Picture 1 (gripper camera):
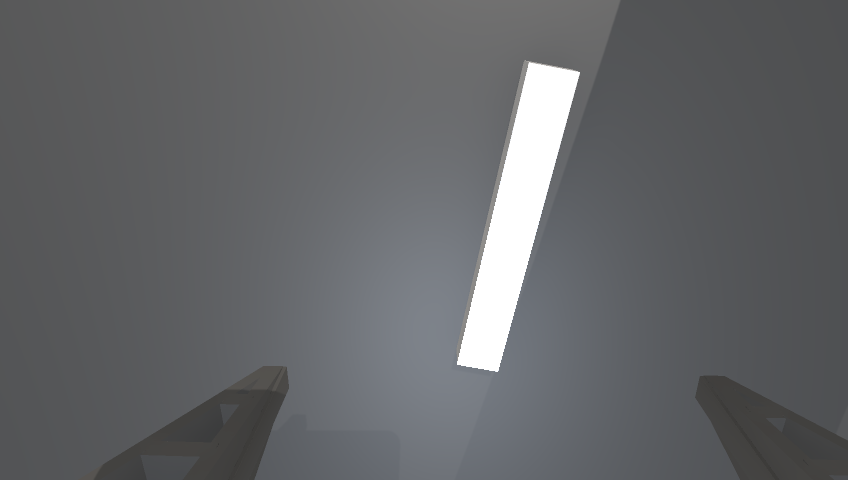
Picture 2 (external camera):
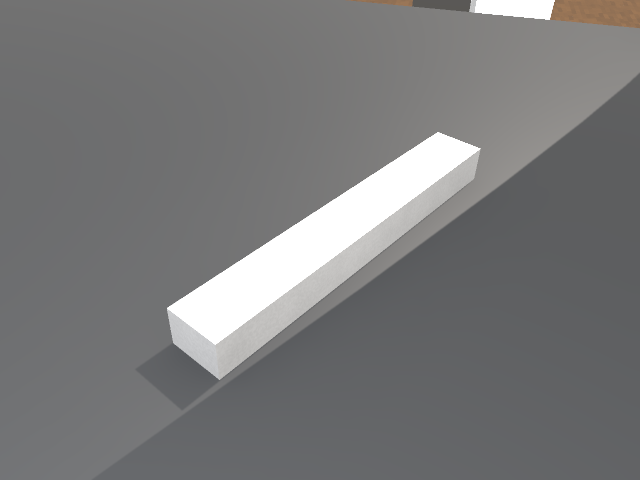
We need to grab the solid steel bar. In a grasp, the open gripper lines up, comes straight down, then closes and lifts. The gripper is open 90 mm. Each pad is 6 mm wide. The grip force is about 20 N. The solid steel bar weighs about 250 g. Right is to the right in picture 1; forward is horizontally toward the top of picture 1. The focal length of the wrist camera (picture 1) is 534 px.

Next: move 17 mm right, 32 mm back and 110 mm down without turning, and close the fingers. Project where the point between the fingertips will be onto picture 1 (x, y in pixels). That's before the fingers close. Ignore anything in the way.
[506, 286]

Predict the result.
It's held firmly, and lifts cleanly.

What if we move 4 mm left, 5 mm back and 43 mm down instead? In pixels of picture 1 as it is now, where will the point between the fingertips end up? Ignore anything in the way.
[463, 307]

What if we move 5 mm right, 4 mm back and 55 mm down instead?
[493, 285]
